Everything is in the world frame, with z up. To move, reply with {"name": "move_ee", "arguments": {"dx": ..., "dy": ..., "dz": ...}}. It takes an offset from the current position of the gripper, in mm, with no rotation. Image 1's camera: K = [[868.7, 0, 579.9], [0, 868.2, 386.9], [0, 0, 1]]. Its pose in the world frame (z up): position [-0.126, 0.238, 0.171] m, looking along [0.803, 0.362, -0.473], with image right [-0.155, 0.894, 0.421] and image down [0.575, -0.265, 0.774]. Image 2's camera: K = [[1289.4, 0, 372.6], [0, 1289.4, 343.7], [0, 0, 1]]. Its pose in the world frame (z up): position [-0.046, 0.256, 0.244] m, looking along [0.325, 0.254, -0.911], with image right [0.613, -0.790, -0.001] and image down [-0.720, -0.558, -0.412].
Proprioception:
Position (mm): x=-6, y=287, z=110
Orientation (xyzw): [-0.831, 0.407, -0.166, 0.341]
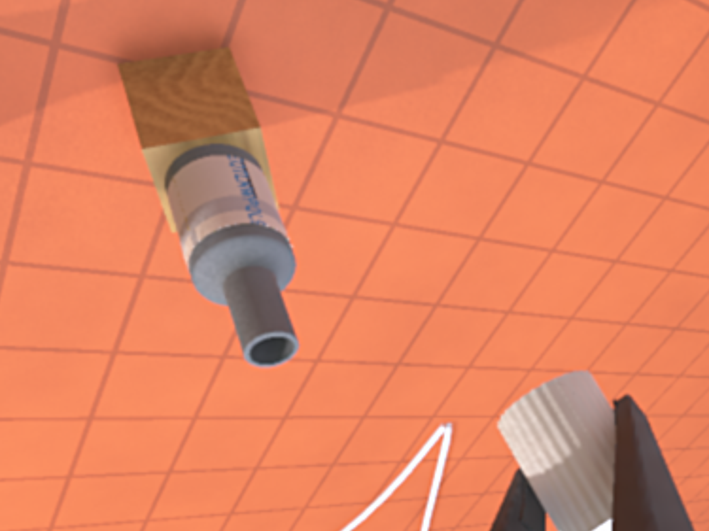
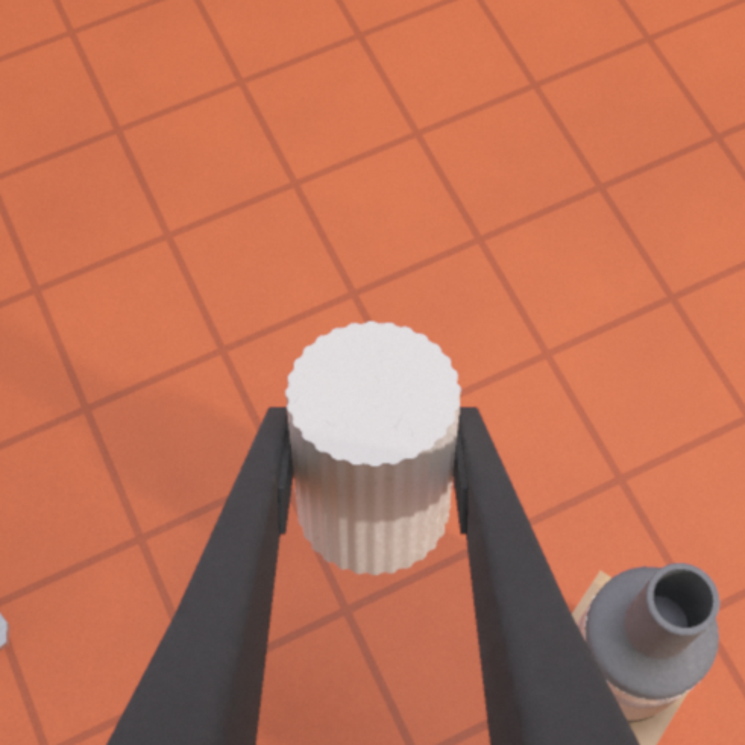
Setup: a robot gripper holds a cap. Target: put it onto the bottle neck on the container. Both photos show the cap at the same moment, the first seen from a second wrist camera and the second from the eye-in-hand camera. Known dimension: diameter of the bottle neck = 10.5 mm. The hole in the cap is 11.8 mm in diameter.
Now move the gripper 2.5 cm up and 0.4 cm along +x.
{"name": "move_ee", "arguments": {"dx": 4, "dy": 0, "dz": 25}}
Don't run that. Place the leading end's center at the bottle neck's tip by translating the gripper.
{"name": "move_ee", "arguments": {"dx": 27, "dy": -35, "dz": -44}}
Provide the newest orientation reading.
[-0.831, 0.407, -0.166, 0.341]
